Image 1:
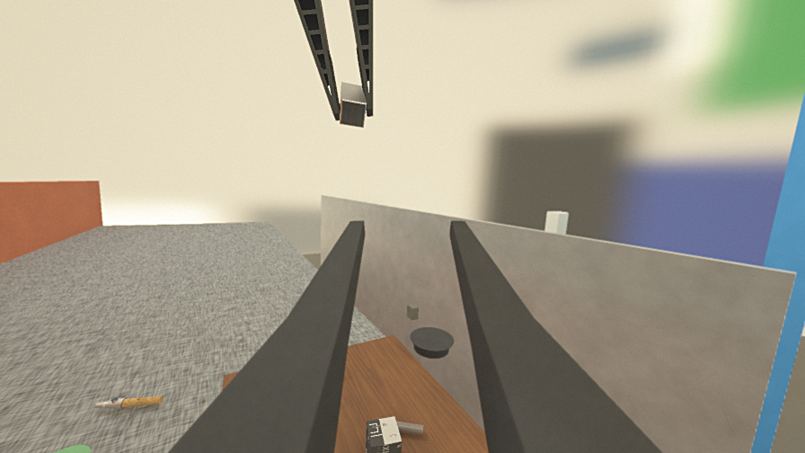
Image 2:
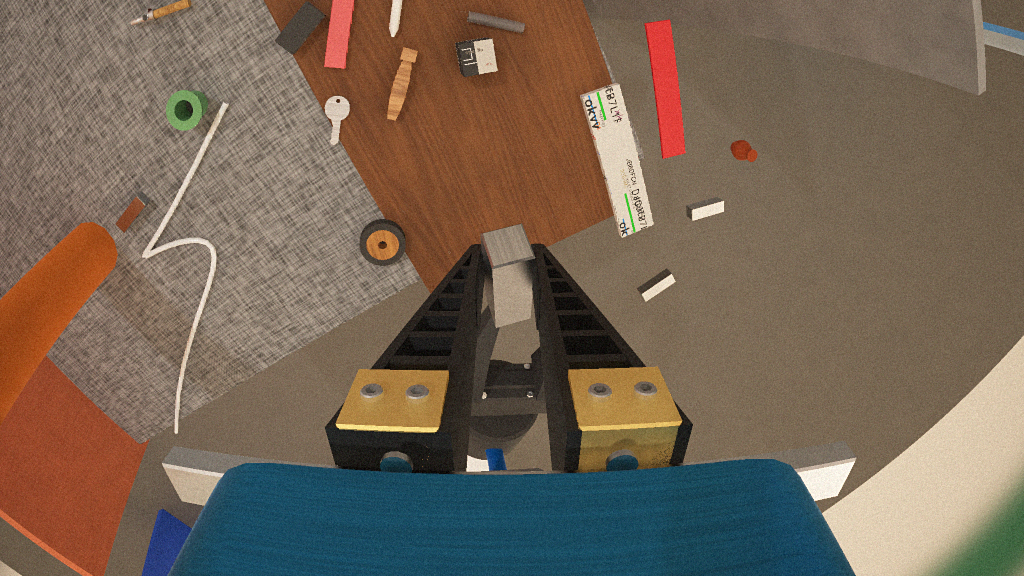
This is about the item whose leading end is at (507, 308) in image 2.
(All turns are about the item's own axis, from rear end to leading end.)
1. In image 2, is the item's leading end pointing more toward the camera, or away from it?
away
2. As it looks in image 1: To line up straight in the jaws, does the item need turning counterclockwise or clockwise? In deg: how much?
counterclockwise, 17 degrees
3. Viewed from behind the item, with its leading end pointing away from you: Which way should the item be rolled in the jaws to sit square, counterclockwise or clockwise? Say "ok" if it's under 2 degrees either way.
clockwise
